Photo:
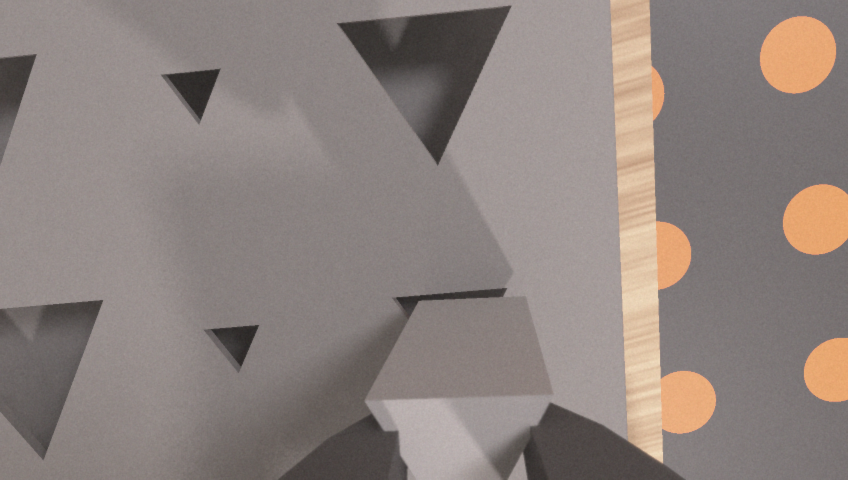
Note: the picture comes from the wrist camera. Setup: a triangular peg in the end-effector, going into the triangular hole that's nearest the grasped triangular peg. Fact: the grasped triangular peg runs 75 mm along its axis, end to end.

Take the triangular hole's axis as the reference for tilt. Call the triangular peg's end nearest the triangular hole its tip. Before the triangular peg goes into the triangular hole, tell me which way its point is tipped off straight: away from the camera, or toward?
Away
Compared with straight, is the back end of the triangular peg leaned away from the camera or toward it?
Toward the camera
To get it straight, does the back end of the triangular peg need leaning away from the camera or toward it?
Away from the camera
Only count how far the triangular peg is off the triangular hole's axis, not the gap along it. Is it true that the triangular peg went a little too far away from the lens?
No
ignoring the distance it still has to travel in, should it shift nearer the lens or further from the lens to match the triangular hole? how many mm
further from the lens, 0.8 mm
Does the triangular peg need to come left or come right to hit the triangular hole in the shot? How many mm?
Left, 4.9 mm
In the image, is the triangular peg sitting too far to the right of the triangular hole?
Yes
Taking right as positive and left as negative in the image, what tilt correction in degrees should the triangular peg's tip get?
-3°
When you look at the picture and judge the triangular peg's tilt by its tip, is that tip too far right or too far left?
The tip is too far right.
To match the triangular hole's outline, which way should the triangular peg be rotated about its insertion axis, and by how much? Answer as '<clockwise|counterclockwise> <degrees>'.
counterclockwise 2
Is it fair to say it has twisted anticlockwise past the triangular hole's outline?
No
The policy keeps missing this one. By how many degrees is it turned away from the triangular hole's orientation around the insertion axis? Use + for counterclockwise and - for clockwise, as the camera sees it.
-2°
